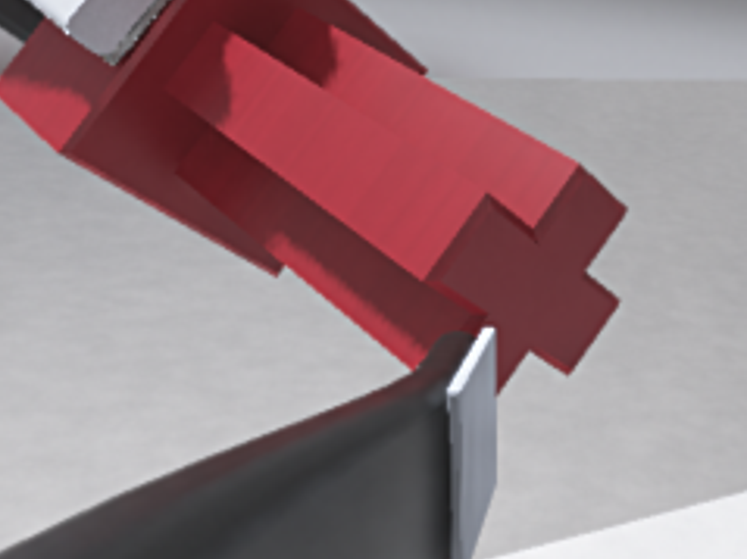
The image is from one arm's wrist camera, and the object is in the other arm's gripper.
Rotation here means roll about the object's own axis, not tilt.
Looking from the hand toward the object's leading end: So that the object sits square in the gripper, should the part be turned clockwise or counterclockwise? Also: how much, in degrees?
Counterclockwise, 2°
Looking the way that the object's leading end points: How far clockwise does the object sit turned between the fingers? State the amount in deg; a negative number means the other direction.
2
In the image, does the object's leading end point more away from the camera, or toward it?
Toward
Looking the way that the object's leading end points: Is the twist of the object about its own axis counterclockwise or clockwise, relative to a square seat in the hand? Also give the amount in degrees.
Clockwise, 2°
